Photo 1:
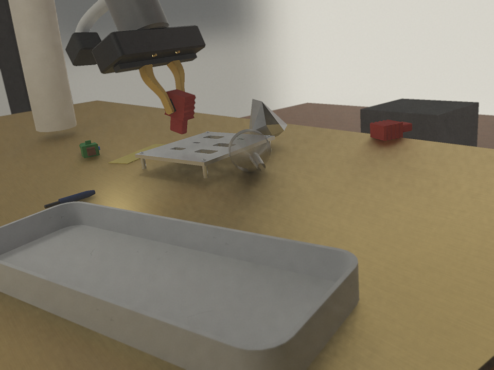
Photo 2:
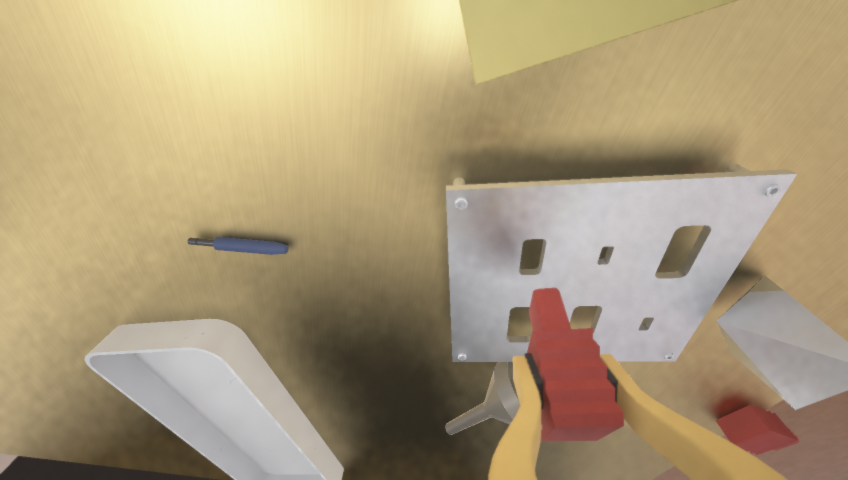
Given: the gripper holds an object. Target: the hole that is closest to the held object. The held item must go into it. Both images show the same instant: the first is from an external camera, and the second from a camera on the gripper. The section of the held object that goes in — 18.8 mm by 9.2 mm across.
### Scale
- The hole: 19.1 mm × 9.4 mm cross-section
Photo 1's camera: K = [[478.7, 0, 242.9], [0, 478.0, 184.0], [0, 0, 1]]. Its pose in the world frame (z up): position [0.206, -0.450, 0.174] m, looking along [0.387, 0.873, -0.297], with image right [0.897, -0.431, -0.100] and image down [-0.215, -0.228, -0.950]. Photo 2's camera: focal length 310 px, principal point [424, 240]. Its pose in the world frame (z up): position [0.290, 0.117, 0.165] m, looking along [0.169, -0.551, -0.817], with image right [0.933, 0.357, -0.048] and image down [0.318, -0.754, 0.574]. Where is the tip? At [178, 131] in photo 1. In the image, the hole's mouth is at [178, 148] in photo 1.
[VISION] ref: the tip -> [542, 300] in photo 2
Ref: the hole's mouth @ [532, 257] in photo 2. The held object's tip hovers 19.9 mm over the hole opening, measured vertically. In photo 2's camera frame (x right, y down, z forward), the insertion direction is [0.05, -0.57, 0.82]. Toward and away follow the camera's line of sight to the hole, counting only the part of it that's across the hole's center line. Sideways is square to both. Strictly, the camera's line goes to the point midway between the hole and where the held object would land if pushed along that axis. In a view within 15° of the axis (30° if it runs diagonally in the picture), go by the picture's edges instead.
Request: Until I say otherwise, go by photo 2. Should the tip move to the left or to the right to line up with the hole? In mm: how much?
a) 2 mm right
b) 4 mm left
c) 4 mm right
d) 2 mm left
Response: a

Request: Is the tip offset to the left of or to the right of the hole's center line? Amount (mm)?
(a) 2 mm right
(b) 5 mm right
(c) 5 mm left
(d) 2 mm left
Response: d

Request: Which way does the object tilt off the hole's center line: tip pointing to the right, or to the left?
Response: Right

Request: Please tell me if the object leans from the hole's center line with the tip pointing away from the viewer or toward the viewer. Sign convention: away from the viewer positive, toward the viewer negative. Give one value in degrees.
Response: -14

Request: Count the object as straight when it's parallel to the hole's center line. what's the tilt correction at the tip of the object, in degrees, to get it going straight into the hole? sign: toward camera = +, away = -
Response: -14°

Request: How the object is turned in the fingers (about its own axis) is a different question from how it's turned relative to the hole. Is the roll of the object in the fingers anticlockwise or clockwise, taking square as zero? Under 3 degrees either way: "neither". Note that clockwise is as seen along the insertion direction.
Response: neither

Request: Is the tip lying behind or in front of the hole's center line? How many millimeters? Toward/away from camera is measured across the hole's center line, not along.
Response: Behind, 4 mm

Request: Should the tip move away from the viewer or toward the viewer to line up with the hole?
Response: Toward
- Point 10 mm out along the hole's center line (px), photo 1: [176, 139]
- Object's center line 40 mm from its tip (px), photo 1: [180, 95]
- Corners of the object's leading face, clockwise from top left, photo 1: [169, 129], [174, 128], [187, 132], [181, 134]
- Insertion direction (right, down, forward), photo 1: [0.10, 0.95, 0.30]
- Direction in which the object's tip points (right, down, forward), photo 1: [-0.12, 0.89, 0.44]
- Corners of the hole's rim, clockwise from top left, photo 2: [523, 239], [547, 238], [540, 274], [518, 275]
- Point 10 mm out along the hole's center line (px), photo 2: [538, 273]
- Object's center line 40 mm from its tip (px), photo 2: [575, 422]
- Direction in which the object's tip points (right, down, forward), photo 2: [0.01, -0.77, 0.64]
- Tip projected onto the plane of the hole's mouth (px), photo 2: [530, 266]
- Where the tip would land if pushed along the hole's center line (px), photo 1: [180, 149]

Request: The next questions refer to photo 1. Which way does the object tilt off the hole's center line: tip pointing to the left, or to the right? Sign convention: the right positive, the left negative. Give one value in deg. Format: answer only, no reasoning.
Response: -11

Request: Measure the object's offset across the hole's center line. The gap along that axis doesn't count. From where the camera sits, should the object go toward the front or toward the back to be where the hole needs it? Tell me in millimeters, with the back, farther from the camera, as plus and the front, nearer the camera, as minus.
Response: +4 mm

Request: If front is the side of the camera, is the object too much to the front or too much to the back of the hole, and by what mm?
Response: Too much to the front, 4 mm.
